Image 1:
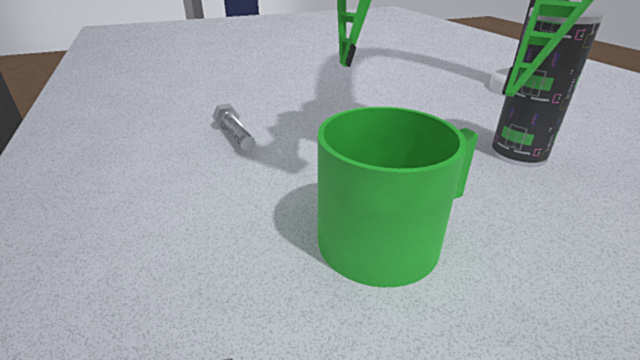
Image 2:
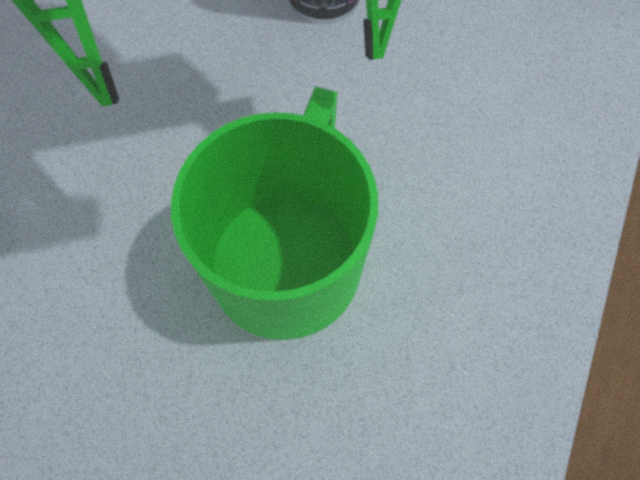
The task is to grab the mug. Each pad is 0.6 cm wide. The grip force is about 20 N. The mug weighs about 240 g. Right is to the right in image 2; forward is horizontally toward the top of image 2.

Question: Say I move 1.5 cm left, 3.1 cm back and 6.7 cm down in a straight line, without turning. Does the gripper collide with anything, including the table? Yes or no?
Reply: Yes
